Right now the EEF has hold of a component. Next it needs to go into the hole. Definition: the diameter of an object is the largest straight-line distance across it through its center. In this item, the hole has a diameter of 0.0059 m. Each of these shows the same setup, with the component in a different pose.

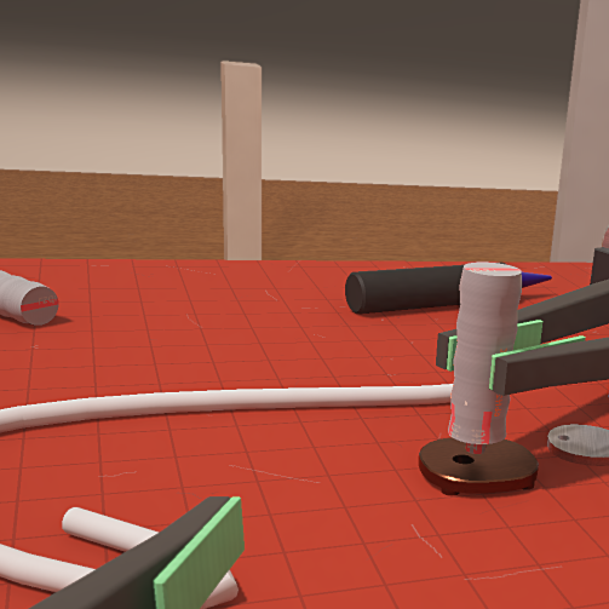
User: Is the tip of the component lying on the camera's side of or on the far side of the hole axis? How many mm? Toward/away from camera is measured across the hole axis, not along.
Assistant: Far side, 0.6 mm
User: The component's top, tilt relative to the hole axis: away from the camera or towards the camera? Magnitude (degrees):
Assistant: 0°
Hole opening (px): (463, 459)
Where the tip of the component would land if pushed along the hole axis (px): (474, 459)
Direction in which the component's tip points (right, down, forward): [-0.10, 0.92, 0.39]

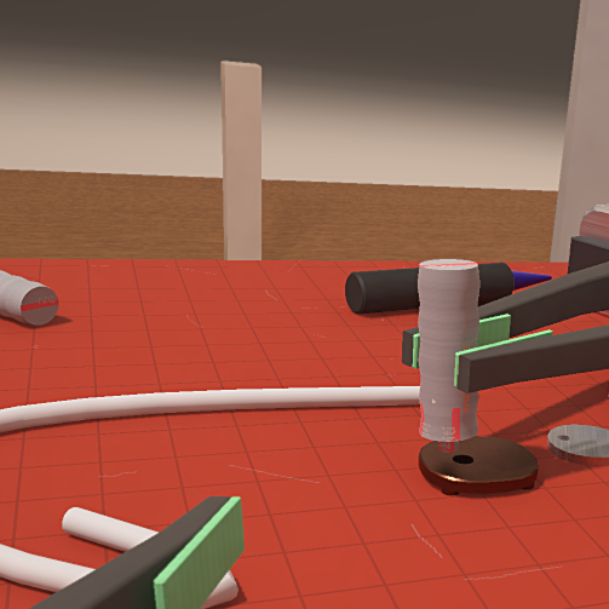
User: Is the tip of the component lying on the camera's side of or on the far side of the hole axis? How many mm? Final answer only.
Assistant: Camera's side, 0.4 mm
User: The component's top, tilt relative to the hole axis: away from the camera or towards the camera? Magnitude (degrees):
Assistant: Away, 2°
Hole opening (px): (463, 459)
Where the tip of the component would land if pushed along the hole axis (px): (448, 458)
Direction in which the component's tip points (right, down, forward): [-0.03, 0.93, 0.36]

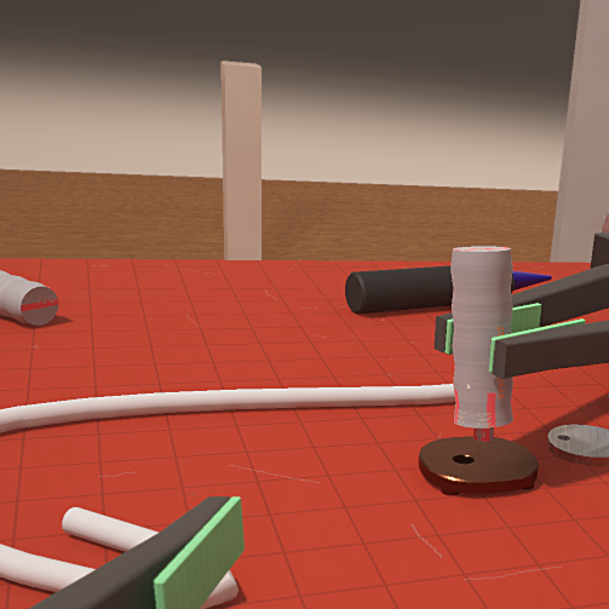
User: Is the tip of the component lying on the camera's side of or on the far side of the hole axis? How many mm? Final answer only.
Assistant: Camera's side, 1.8 mm
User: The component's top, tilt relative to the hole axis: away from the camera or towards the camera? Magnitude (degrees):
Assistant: Away, 7°
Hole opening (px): (463, 459)
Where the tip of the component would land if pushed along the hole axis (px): (481, 463)
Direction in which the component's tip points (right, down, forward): [0.00, 0.96, 0.28]

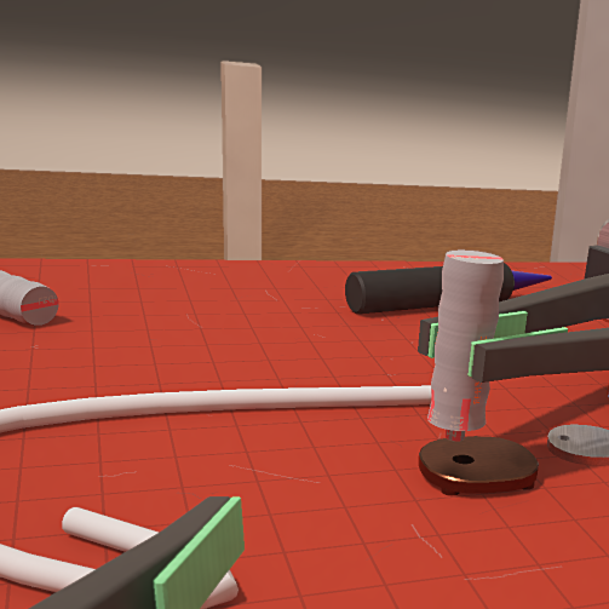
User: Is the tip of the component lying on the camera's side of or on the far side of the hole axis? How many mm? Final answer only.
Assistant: Far side, 3.6 mm
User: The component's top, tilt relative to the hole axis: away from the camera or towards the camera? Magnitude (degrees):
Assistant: 0°
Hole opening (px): (463, 459)
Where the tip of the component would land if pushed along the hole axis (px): (453, 453)
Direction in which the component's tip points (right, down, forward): [-0.13, 0.92, 0.38]

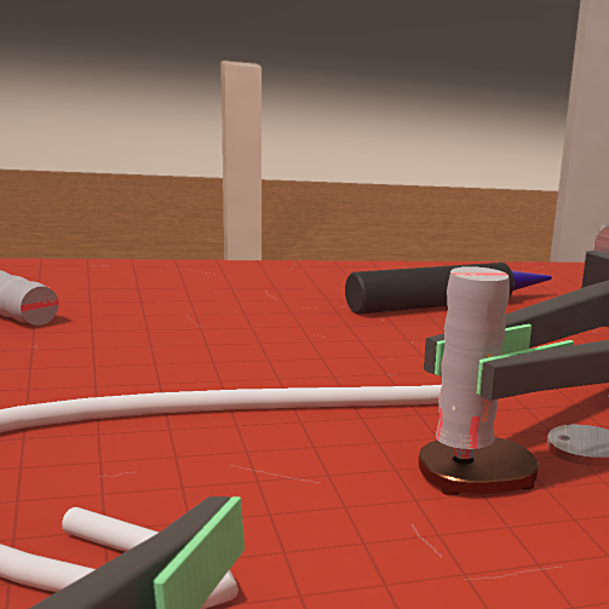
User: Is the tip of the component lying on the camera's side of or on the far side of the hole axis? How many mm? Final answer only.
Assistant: 0.0 mm
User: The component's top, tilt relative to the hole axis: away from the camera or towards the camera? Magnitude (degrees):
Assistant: 0°
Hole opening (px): (463, 459)
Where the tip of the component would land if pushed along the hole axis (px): (463, 459)
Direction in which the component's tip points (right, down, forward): [-0.10, 0.92, 0.39]
